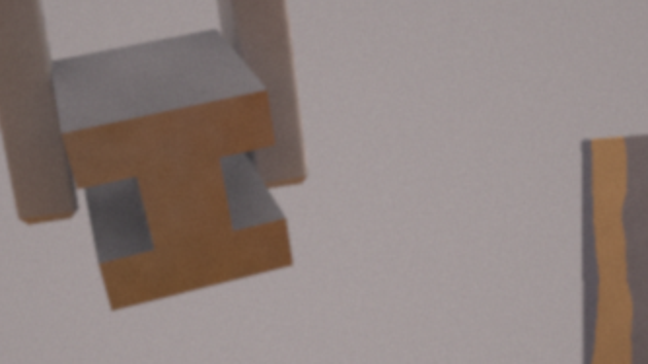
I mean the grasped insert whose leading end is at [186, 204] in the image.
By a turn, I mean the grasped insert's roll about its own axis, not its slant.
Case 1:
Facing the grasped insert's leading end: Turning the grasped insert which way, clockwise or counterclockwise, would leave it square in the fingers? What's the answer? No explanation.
Clockwise
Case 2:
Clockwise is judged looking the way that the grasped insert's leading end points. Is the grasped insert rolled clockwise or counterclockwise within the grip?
Clockwise
